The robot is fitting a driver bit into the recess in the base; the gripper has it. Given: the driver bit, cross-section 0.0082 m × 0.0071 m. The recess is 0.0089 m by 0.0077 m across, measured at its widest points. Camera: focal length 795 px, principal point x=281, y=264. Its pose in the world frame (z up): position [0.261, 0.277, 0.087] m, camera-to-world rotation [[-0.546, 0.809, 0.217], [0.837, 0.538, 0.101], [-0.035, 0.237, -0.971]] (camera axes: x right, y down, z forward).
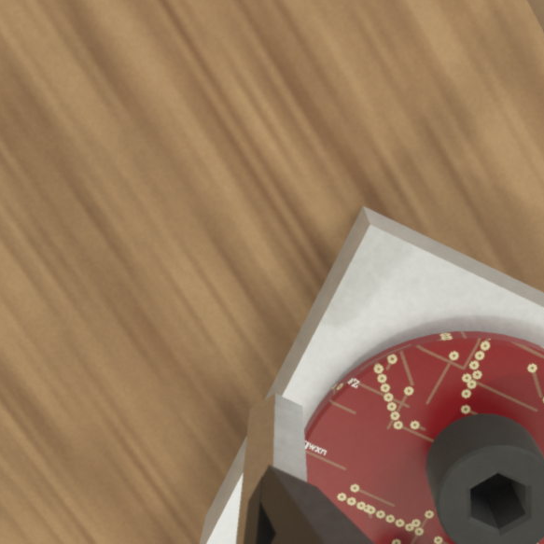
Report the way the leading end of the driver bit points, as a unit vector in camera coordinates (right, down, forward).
[0.00, -0.21, 0.98]
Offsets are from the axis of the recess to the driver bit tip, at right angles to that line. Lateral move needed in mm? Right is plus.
27.6 mm
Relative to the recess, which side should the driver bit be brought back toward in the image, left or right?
Right
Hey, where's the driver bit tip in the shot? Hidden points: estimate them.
x=277, y=420
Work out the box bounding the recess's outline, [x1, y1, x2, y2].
[471, 476, 527, 530]
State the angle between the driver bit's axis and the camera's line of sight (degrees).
23°
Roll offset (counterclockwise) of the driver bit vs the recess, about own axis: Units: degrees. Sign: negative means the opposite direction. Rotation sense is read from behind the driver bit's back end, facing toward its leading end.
-1
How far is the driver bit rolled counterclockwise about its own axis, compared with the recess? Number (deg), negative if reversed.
-1
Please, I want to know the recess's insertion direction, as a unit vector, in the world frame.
[0.00, 0.00, -1.00]
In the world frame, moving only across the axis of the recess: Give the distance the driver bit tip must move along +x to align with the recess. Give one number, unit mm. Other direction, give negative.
-6.0
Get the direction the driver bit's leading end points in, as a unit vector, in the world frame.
[0.04, -0.01, -1.00]
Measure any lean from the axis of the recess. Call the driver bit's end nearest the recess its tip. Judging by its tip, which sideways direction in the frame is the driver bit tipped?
Left
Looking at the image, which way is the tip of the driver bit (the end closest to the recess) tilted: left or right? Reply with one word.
left
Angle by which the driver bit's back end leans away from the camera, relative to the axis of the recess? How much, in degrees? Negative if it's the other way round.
-1
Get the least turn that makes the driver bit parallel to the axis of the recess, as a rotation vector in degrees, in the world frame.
[1, 2, 0]
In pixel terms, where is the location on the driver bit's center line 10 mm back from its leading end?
x=276, y=453
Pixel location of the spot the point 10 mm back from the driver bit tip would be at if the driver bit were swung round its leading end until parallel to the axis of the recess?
x=273, y=455
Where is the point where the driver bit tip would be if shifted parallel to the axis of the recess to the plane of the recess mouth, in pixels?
x=277, y=413
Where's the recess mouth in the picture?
x=499, y=503
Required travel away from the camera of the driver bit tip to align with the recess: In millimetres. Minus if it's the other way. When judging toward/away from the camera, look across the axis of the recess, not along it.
19.4
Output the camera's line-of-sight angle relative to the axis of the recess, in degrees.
33°
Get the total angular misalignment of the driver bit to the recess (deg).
2°
